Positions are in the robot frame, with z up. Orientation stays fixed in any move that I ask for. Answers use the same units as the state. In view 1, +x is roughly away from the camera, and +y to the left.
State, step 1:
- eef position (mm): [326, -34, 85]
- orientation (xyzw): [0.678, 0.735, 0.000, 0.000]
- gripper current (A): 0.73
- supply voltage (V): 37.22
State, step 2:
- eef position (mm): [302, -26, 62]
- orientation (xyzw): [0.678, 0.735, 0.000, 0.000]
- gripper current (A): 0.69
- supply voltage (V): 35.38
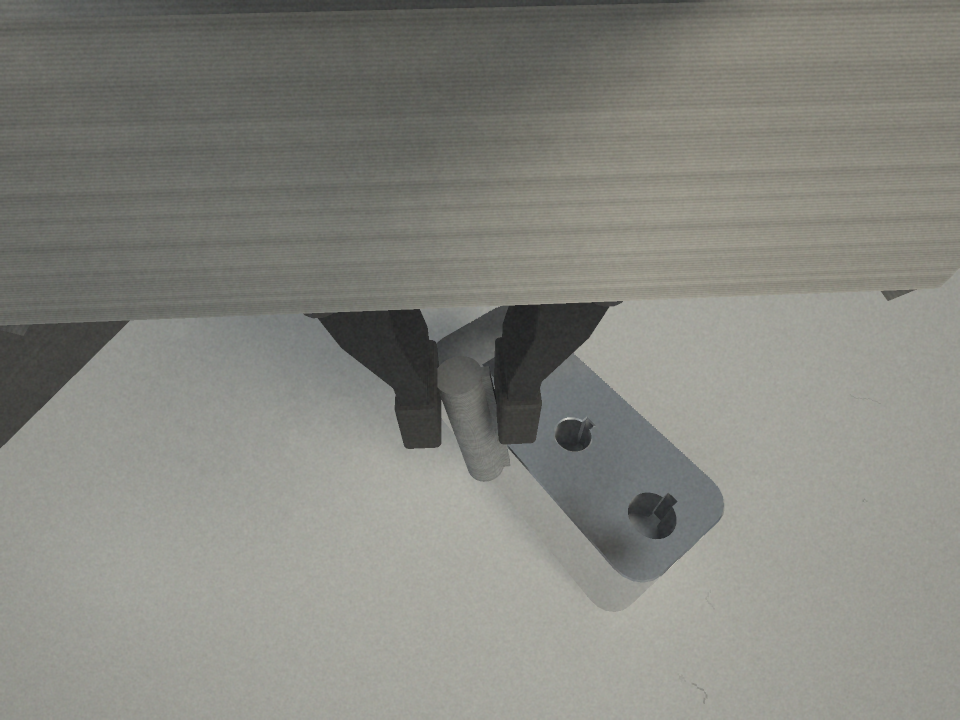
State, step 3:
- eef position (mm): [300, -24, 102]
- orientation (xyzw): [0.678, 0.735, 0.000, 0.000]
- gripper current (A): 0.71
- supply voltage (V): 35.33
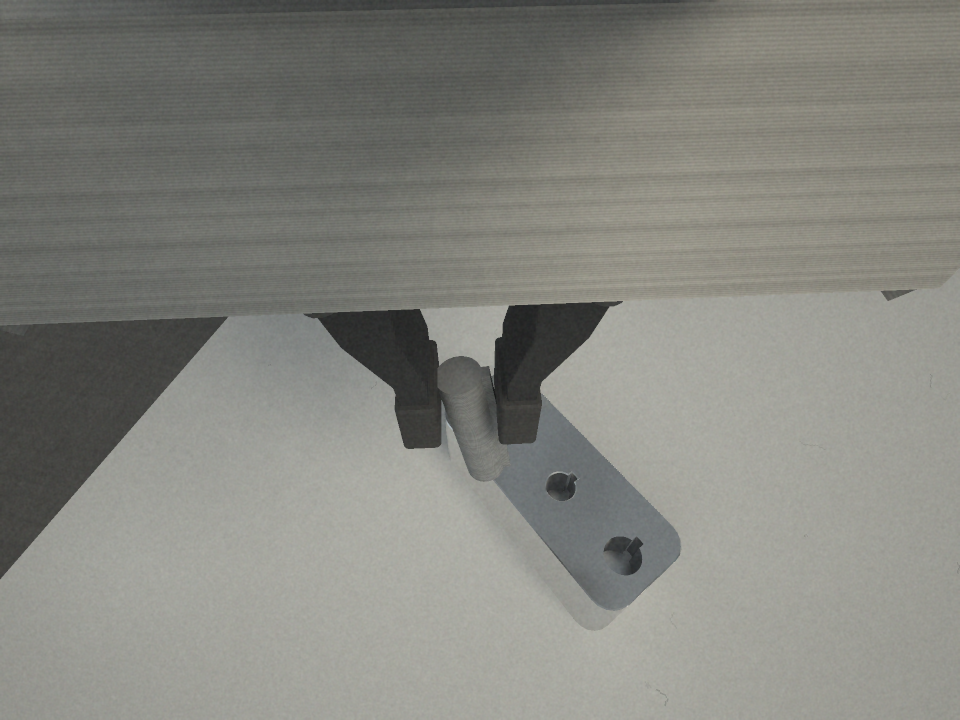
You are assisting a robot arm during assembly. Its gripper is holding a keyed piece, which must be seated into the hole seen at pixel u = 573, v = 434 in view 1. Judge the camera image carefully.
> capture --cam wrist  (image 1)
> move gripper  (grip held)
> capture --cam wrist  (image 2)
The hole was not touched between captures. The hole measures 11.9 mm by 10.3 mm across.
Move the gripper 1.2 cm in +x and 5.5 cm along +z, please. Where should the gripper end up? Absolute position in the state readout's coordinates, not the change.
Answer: [312, -24, 157]
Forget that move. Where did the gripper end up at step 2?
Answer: [302, -26, 62]
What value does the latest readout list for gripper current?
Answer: 0.71 A
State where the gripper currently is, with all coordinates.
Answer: [300, -24, 102]
